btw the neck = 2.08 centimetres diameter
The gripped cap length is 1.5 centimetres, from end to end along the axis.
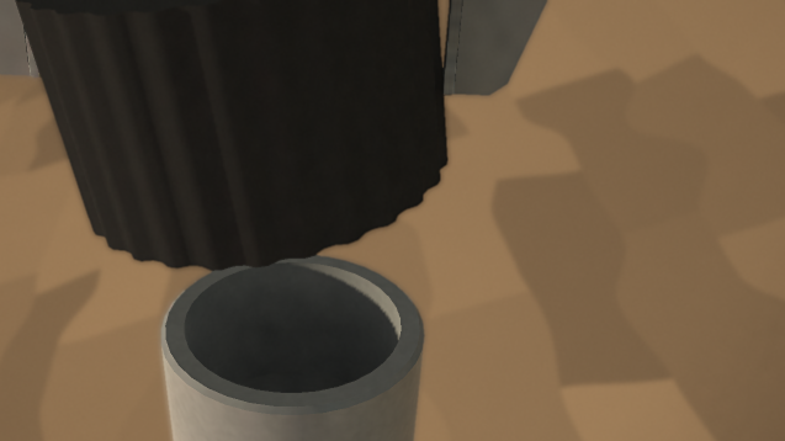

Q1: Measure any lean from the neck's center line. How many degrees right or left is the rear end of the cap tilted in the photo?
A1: 9° left.
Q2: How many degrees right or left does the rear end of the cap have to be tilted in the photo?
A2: 9° right.
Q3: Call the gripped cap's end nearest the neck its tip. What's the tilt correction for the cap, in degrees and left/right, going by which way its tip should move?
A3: 9° left
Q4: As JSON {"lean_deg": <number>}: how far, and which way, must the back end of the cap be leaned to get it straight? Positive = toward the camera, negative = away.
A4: {"lean_deg": 2}
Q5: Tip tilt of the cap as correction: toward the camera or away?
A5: As correction, the tip should be tilted 2° away from the camera.
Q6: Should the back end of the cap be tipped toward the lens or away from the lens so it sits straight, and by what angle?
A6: Toward the lens, 2°
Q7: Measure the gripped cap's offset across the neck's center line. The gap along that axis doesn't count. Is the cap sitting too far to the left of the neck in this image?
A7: Yes
